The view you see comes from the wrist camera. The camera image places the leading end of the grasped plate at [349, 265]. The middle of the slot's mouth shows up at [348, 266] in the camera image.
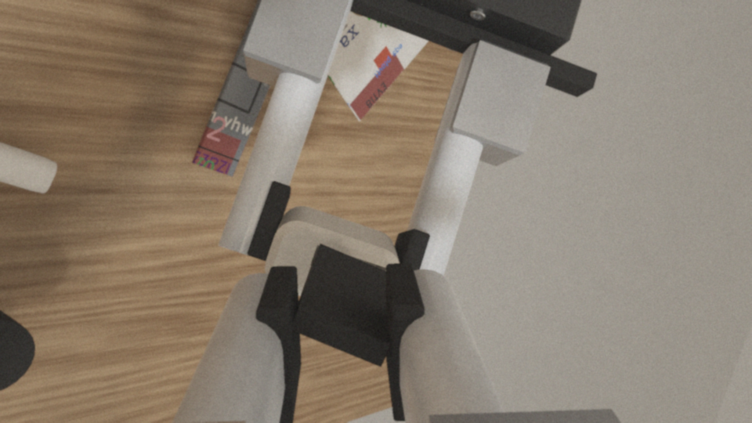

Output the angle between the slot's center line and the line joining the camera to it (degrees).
17
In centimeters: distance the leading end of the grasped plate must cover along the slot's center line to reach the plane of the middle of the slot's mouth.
0.49 cm
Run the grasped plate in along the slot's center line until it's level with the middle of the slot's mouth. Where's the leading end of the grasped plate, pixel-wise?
[349, 260]
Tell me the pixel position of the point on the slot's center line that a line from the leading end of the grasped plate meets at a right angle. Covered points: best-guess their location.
[348, 272]
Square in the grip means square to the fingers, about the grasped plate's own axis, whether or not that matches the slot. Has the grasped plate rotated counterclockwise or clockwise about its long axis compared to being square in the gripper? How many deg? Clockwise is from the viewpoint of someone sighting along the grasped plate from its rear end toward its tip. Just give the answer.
24° clockwise
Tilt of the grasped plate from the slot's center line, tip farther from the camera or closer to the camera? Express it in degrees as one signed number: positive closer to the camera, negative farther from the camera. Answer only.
-1
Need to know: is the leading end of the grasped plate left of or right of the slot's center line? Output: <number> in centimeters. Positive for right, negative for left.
+0.03
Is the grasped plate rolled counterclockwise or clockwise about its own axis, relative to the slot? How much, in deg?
4° clockwise
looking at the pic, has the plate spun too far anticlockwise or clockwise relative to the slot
clockwise
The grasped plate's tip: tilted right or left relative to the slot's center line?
Right
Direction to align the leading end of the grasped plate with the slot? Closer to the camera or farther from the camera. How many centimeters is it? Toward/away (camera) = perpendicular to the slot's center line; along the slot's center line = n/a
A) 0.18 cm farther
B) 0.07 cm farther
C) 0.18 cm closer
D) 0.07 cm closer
A
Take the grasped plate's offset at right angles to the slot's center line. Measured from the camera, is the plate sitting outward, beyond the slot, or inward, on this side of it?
Inward
